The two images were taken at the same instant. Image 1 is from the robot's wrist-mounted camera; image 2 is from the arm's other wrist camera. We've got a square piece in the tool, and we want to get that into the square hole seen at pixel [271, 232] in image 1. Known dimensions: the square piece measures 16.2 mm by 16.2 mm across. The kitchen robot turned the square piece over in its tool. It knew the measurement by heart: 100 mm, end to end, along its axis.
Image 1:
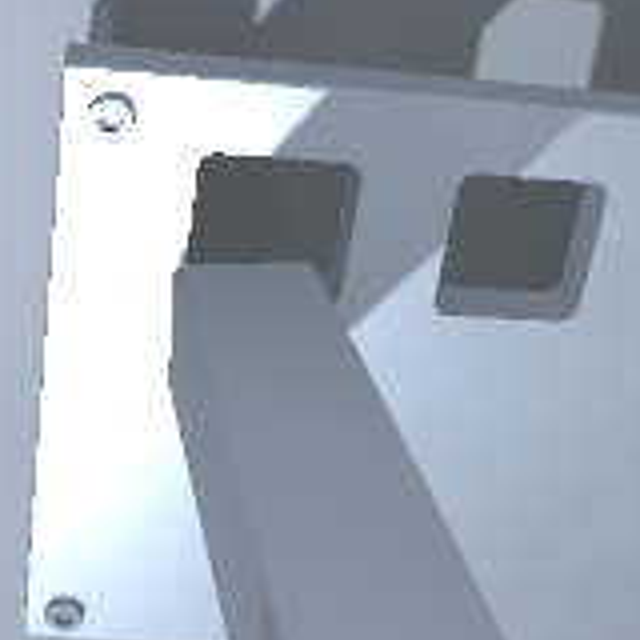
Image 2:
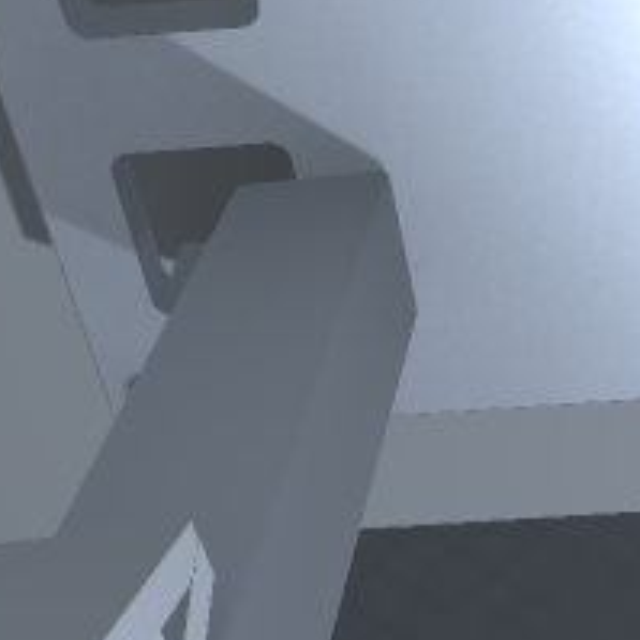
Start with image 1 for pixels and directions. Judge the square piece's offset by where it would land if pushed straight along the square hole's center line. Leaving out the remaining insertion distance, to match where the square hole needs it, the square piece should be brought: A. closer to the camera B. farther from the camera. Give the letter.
A
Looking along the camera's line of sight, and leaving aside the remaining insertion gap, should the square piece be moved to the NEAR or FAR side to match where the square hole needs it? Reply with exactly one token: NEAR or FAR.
NEAR
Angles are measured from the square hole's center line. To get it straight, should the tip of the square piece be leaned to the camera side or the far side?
Lean it 2° to the camera side.
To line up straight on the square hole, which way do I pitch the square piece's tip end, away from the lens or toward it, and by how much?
Toward the lens, 2°
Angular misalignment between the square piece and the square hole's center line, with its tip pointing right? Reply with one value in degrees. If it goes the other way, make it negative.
-7
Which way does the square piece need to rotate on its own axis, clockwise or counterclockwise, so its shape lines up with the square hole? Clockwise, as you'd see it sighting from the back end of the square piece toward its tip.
Clockwise
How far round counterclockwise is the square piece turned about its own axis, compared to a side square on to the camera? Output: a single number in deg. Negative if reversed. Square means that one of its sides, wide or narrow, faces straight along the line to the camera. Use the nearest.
-21
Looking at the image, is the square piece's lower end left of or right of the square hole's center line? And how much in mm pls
Left, 5 mm
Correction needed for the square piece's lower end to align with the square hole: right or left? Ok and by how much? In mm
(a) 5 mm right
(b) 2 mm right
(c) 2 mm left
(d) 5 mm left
a
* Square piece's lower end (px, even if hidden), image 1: (239, 324)
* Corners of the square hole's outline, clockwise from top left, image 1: (199, 150), (364, 164), (338, 309), (180, 297)
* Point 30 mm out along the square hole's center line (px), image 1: (298, 380)
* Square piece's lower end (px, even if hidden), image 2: (329, 251)
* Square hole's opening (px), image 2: (218, 233)
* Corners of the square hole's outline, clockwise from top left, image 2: (105, 155), (288, 141), (322, 304), (155, 316)
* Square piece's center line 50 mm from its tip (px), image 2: (226, 521)
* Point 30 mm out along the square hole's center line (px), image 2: (175, 403)
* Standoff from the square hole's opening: 1 mm
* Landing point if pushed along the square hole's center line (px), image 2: (330, 244)
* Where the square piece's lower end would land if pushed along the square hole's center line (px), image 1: (238, 318)
